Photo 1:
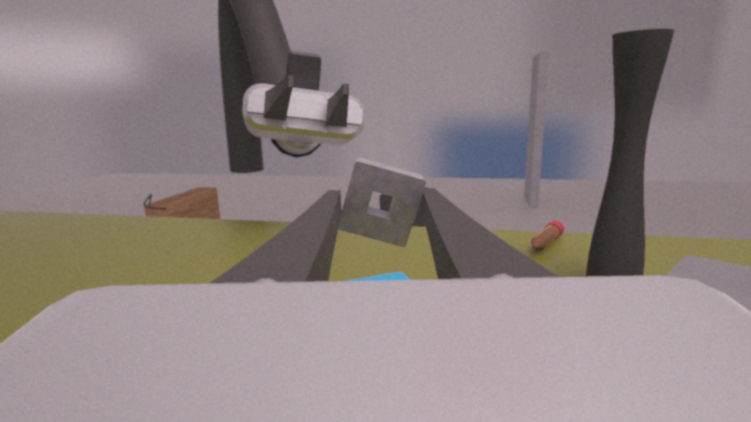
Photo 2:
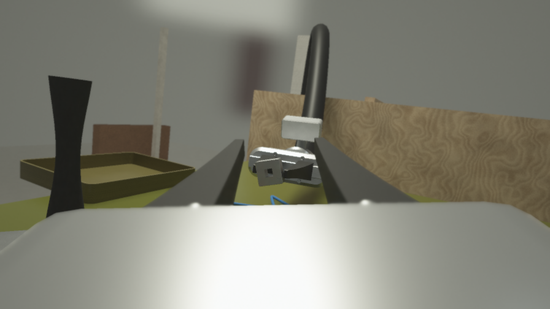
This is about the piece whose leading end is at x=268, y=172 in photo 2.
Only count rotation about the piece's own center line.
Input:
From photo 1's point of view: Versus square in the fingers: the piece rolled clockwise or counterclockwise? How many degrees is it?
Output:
clockwise, 17.2°
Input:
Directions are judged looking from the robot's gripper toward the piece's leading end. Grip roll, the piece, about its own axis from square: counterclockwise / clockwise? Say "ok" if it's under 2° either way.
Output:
clockwise
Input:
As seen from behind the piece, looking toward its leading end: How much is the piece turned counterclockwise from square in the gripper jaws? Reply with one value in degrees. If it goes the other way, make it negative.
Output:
-17.2
